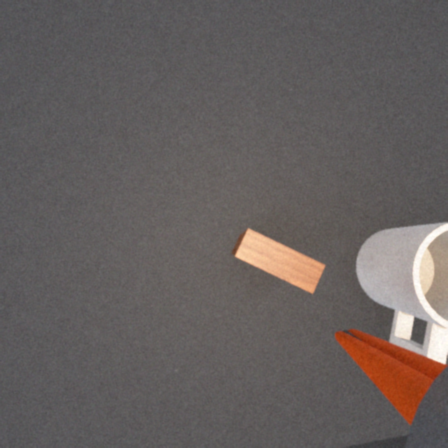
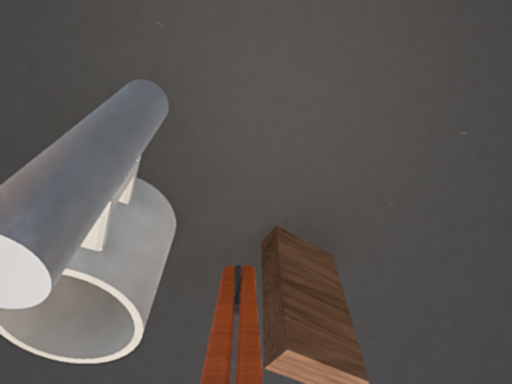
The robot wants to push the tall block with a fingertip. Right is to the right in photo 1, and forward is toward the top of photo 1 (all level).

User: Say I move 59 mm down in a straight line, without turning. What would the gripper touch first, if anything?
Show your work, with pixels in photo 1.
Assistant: Path of the gripper's tip: (344, 334) to (314, 312)
Height above the table: 68 mm to 9 mm
Nothing is in the way.
Answer: Nothing
